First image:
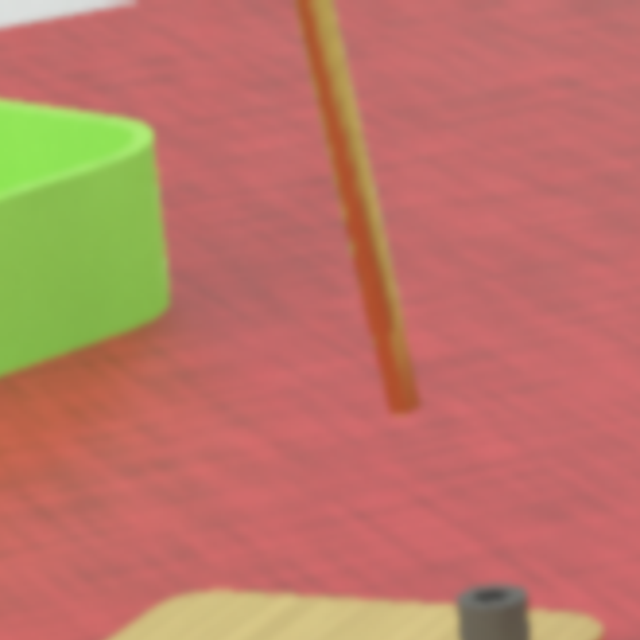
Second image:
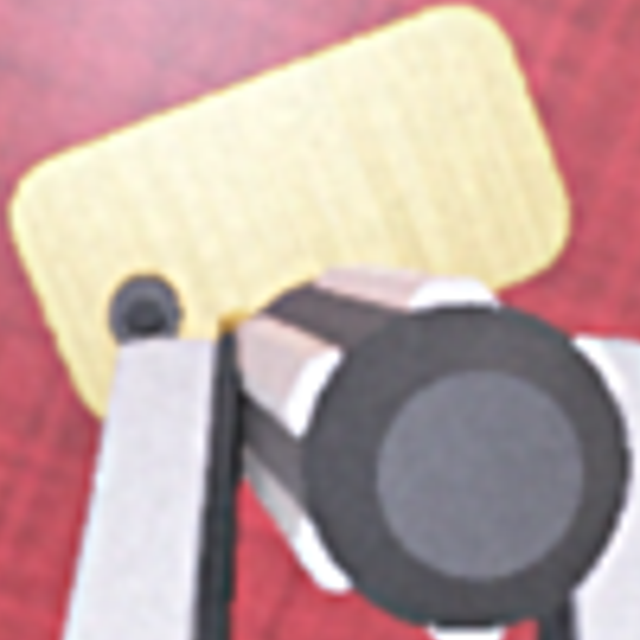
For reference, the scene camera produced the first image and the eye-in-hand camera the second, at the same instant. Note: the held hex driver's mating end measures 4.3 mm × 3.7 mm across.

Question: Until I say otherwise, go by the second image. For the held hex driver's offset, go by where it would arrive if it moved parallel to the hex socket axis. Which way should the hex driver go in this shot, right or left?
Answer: It should go left.

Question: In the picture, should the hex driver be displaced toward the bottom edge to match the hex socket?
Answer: Yes

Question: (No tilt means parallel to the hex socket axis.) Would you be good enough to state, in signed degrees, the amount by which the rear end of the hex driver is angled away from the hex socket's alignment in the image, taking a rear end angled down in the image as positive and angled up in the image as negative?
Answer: -7°

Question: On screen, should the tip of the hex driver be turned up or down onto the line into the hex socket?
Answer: up

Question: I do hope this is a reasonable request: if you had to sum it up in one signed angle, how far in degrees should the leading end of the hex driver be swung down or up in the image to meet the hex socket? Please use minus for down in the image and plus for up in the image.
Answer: +7°

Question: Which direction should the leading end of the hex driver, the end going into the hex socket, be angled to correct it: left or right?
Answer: right
